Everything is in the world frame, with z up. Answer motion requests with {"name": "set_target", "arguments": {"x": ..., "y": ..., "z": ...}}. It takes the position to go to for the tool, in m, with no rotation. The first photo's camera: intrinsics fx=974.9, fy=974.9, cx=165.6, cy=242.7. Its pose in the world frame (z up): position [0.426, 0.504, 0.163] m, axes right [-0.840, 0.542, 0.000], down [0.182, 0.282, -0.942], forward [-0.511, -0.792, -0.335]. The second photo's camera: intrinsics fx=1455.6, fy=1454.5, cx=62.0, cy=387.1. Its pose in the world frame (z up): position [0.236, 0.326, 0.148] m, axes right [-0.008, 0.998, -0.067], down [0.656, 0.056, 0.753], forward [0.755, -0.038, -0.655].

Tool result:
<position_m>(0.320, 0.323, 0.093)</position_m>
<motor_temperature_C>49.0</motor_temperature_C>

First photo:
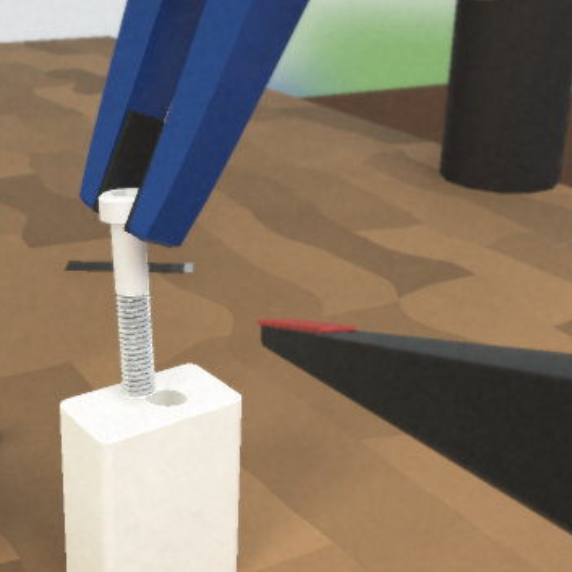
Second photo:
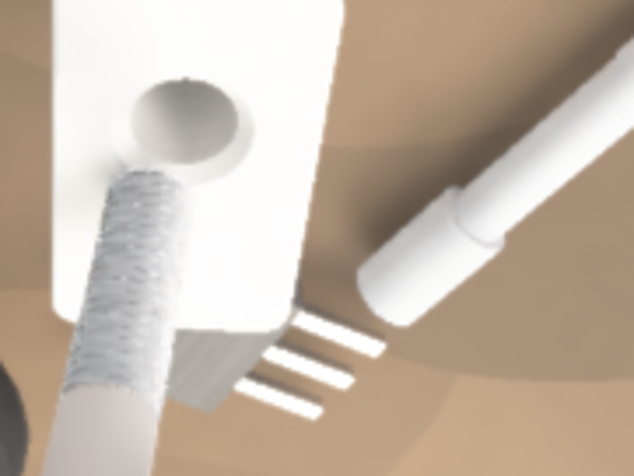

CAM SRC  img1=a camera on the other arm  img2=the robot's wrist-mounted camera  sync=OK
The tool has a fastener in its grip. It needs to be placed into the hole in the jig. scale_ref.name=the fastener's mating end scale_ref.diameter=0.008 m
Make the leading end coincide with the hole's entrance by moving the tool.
{"name": "set_target", "arguments": {"x": 0.314, "y": 0.325, "z": 0.092}}
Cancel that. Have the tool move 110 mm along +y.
{"name": "set_target", "arguments": {"x": 0.320, "y": 0.433, "z": 0.093}}
